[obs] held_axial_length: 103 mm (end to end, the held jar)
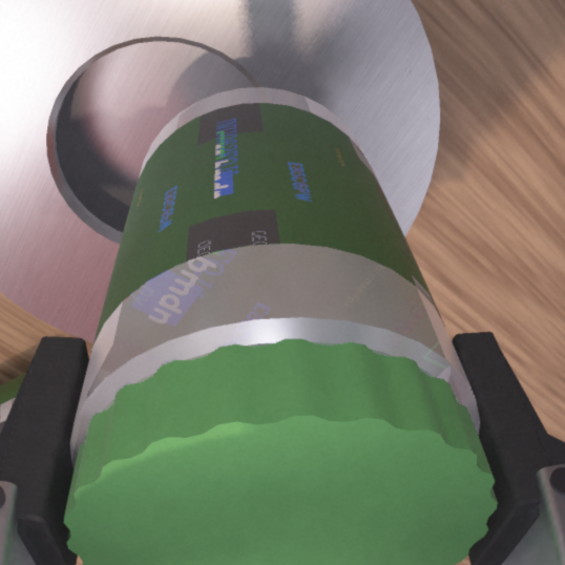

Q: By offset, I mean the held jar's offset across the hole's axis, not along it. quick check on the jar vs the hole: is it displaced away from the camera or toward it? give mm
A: toward the camera, 3 mm
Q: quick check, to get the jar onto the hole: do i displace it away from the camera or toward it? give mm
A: away from the camera, 3 mm
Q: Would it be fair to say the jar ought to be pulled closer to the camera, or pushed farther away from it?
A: pushed
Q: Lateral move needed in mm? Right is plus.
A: -28 mm
